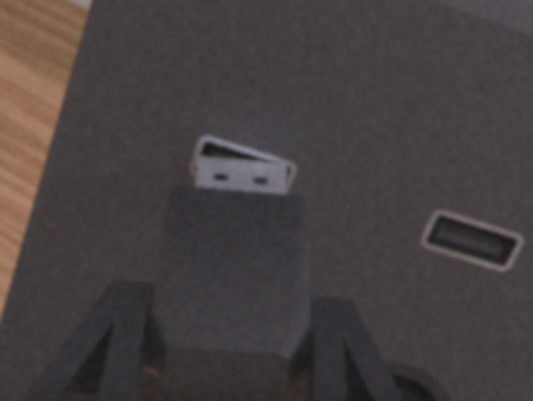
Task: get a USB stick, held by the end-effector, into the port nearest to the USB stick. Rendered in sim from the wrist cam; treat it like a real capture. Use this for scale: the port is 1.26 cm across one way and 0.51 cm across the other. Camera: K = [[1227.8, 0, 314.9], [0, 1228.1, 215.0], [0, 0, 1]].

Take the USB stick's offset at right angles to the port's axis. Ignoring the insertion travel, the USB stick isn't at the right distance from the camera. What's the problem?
It's too far from the camera.

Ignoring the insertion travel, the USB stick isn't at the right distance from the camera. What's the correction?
Bring it closer to the camera.

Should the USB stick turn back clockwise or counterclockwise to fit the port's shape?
clockwise

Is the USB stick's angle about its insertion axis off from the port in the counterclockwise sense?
Yes.
